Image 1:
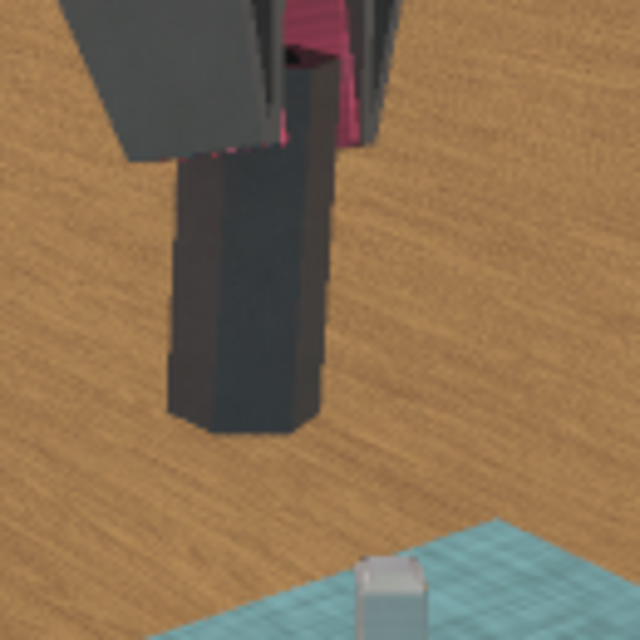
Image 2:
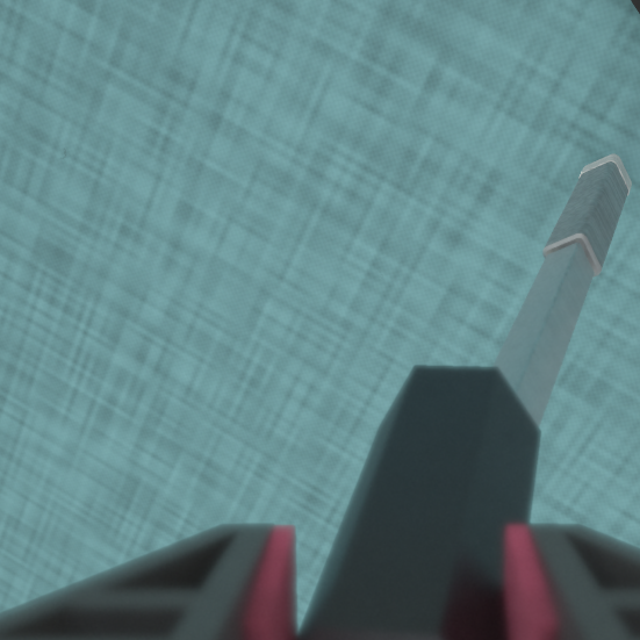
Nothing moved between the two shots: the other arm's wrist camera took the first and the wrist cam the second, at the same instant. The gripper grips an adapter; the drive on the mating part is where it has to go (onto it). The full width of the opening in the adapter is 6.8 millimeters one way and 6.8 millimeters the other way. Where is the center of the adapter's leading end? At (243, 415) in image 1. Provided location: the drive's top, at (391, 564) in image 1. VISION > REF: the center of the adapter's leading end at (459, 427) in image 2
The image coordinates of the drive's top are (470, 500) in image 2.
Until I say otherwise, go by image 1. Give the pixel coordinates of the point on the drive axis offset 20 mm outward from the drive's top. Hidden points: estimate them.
(391, 371)

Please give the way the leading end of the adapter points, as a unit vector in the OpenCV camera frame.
[0.00, 0.96, 0.29]

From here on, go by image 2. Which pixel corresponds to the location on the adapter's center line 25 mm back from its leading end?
(413, 603)

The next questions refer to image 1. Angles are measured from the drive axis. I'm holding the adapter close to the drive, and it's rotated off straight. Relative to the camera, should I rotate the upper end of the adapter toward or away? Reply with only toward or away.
toward

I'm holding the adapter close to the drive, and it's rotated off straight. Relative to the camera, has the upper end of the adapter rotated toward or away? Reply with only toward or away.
away

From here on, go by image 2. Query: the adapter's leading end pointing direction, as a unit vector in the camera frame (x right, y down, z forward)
[0.18, -0.43, 0.88]

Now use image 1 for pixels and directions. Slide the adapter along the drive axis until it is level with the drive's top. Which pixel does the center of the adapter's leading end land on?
(245, 527)

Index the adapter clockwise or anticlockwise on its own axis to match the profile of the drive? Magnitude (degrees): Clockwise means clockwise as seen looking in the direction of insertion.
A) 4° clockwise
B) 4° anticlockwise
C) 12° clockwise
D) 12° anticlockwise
A

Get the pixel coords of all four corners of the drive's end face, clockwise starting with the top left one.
(361, 553), (415, 552), (421, 576), (365, 577)

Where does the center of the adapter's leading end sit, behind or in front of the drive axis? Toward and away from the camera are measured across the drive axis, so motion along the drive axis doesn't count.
behind

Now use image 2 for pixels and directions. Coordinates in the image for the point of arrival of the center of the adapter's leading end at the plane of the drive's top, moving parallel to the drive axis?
(487, 370)

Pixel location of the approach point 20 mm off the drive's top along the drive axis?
(421, 616)

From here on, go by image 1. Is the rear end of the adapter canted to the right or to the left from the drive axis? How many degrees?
right, 4°

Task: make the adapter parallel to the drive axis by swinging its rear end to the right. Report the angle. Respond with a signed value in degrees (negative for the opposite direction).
-4

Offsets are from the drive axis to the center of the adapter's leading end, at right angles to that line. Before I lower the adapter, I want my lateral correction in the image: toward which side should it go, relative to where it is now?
The right.

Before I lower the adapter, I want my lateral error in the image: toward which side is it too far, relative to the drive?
The left.
